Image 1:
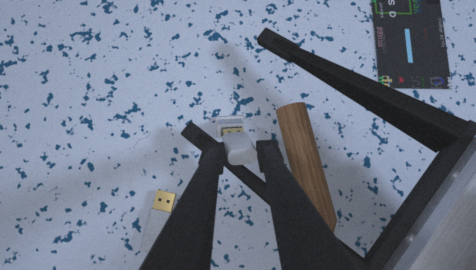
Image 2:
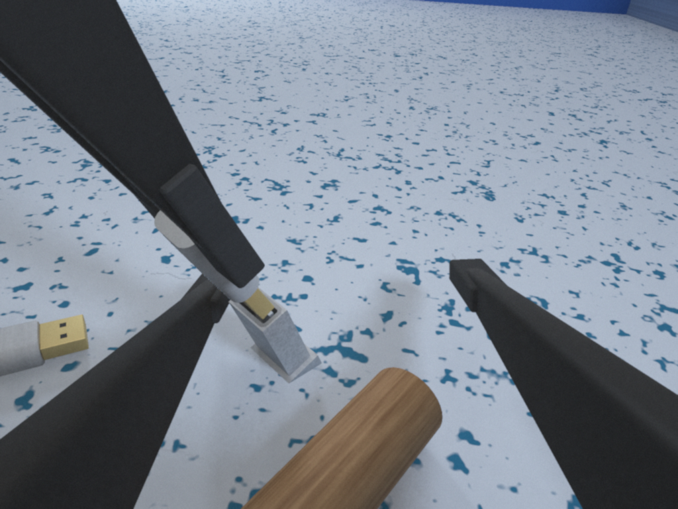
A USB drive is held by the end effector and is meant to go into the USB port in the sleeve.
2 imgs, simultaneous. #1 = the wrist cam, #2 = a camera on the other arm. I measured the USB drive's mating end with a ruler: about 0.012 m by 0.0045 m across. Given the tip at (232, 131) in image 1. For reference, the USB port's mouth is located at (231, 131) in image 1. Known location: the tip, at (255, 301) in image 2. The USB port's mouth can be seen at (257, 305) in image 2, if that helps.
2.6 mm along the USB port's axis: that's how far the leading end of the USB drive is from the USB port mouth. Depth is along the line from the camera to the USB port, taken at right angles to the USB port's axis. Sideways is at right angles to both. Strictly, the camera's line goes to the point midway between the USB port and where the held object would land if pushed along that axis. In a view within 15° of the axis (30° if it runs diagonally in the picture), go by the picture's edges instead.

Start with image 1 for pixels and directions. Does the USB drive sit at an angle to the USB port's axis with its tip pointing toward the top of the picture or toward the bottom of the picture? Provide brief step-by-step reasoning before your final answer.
Tip at (232, 131)
30 mm back along its center line: (240, 151)
If it were straight, that would be at (236, 142)
The difference has a component of 9.2 px toward the bottom of the picture
At about 1.93 px/mm, that's 9.2 / 1.93 = 4.8 mm
Its back end leans asin(4.8 / 30) = 9° that way, so its tip points toward the top of the picture
So: Up
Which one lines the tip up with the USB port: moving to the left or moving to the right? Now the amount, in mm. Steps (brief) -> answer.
Tip at (232, 131), USB port at (231, 131)
Gap along the axis ≈ 2.6 mm
Pushed straight in, it lands at (232, 131)
Its miss has a component of 1.2 px to the right
Scale that way ≈ 1.64 px/mm
Offset = 1.2 / 1.64 = 0.7 mm
So: Left, 0.7 mm
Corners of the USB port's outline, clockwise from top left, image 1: (220, 127), (241, 126), (242, 134), (221, 136)
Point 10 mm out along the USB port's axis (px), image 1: (232, 134)
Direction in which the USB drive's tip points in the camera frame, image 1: [-0.15, -0.34, 0.93]
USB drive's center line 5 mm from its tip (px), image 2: (247, 292)
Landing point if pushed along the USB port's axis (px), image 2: (258, 307)
